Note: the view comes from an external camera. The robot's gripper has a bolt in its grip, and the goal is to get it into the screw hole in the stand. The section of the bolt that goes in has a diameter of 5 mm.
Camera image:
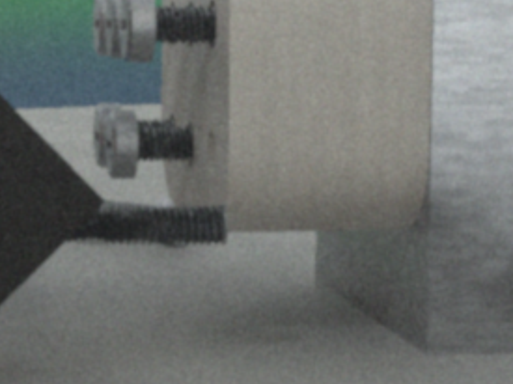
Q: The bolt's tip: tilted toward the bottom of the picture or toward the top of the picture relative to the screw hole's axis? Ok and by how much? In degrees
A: 0 deg

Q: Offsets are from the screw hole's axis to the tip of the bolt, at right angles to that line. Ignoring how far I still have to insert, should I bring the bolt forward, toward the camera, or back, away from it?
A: I should bring it back.

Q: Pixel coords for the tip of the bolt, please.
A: (225, 224)

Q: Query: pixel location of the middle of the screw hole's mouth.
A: (211, 154)

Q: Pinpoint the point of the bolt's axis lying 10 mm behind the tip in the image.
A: (141, 225)

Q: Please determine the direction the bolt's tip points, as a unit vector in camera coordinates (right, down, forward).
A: [1.00, 0.00, 0.06]

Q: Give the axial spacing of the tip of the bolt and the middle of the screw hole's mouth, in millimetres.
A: 0.9

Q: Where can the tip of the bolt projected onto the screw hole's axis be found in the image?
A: (204, 154)

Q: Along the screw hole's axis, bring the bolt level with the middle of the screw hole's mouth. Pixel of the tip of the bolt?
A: (232, 224)
